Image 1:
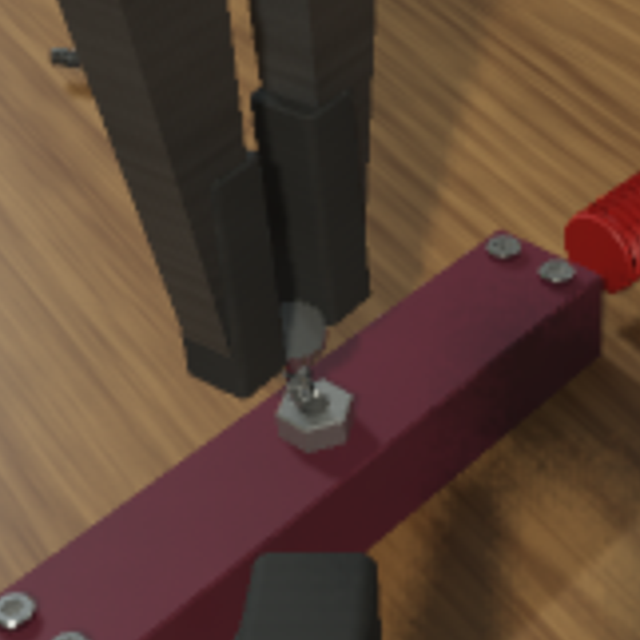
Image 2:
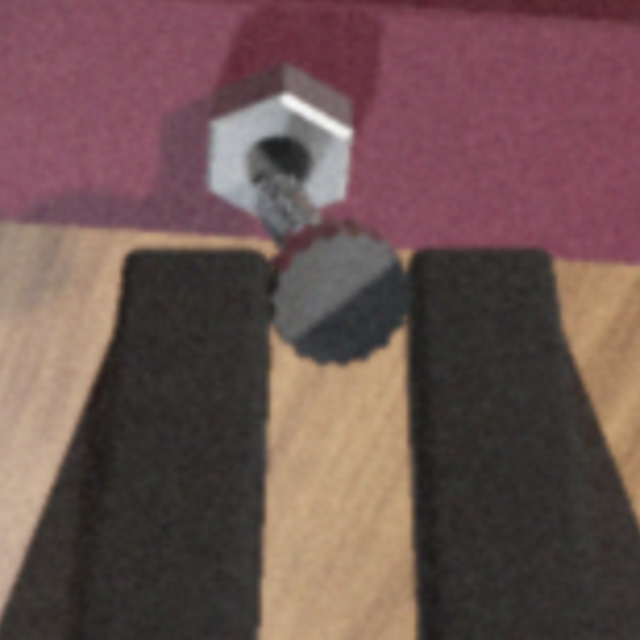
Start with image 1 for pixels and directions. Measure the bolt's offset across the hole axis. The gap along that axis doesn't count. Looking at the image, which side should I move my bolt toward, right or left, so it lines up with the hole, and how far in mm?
Right, 2 mm
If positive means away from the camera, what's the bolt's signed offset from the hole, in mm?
+2 mm
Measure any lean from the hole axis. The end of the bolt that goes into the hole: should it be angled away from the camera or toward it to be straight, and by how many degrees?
Toward the camera, 20.9°
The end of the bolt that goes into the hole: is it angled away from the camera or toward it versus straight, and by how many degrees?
Away from the camera, 20.9°
